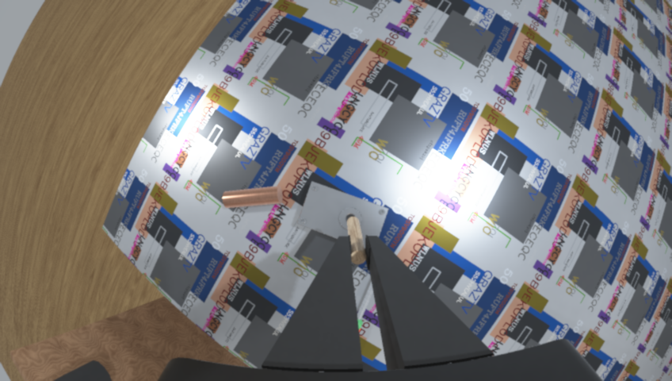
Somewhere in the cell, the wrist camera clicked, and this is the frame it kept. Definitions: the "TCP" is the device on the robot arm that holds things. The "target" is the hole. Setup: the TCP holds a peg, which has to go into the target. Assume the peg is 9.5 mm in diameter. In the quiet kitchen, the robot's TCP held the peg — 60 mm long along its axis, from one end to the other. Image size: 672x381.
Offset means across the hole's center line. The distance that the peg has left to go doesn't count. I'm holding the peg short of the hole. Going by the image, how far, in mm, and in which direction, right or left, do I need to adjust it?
7 mm, left
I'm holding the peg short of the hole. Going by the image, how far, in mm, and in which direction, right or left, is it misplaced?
7 mm, right
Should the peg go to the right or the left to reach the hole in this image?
The left
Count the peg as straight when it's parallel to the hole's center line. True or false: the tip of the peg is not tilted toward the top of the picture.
False
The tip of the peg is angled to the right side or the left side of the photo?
It is angled to the left side.
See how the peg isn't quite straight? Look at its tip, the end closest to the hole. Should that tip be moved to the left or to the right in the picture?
Right
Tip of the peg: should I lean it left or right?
Right.
